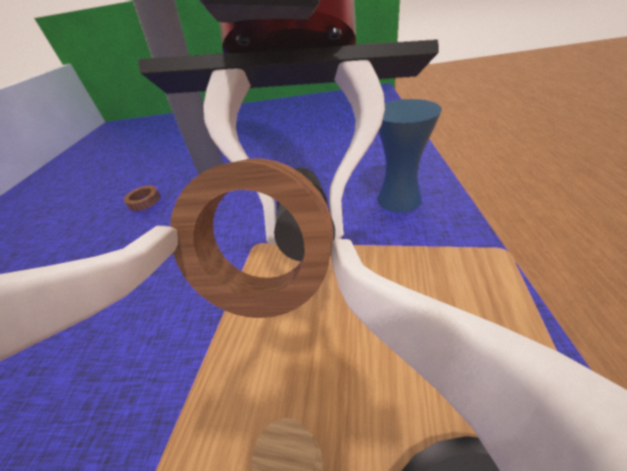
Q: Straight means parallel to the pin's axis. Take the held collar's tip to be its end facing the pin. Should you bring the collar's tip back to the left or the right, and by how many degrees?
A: The left, 10°
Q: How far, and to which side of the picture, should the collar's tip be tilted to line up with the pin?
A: 10° to the left
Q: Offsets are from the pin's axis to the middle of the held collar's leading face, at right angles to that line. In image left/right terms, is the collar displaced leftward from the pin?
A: Yes
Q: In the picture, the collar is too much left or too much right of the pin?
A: Too much left
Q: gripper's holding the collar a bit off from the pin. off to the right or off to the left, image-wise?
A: to the left
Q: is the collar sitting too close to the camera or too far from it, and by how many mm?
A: too close to the camera, 8.0 mm
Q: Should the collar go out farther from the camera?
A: Yes
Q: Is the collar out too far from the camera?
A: No
